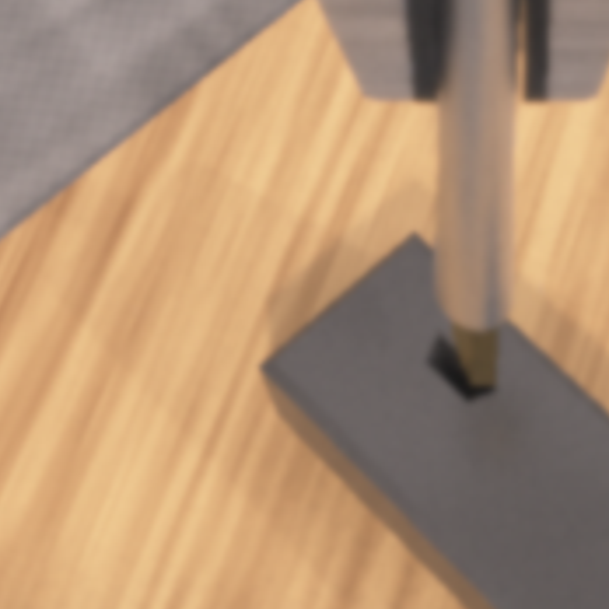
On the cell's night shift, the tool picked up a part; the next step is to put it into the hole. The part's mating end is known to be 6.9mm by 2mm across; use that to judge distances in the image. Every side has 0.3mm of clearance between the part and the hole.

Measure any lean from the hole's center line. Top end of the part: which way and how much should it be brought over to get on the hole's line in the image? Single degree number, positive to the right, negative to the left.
-6°
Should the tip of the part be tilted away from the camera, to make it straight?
Yes
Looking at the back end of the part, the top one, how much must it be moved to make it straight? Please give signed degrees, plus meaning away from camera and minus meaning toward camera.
-7°
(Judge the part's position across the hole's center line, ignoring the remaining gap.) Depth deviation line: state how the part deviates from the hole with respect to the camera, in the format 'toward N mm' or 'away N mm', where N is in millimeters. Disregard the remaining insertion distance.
toward 1.3 mm
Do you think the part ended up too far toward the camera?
Yes
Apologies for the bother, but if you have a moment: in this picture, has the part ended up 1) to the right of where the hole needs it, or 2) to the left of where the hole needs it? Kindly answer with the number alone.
1
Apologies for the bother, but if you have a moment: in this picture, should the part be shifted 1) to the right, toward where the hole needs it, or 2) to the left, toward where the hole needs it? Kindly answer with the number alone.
2
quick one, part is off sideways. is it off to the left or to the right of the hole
to the right
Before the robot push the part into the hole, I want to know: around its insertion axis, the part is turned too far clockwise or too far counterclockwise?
Too far clockwise
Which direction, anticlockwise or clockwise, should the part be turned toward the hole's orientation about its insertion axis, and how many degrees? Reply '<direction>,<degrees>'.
anticlockwise,24
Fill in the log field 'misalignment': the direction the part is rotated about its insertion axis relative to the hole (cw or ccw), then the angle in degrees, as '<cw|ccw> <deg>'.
cw 24
